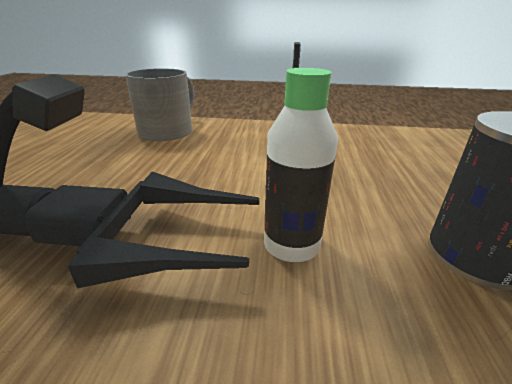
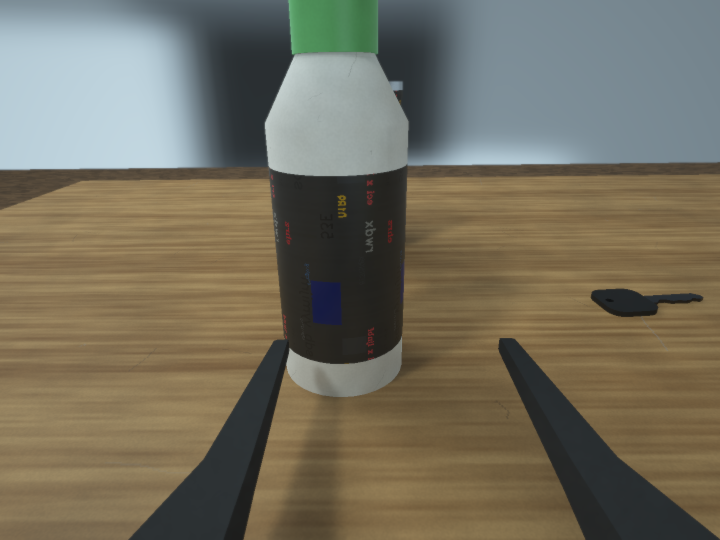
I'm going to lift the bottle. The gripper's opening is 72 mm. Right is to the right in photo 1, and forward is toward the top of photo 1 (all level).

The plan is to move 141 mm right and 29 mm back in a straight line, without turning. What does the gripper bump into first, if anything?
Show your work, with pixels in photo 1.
Path of the gripper's tip: (255, 227) to (455, 255)
Height above the table: 27 mm to 27 mm
After 13 mm, a finger hits the bottle at (273, 206).
Answer: The bottle
